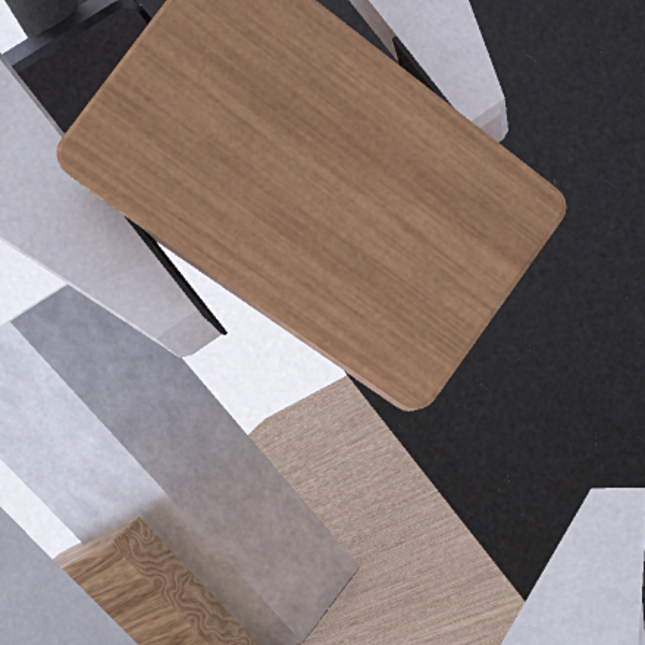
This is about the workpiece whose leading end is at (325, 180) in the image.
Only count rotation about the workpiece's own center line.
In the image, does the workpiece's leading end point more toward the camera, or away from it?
Toward
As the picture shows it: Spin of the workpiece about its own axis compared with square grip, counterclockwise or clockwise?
Counterclockwise
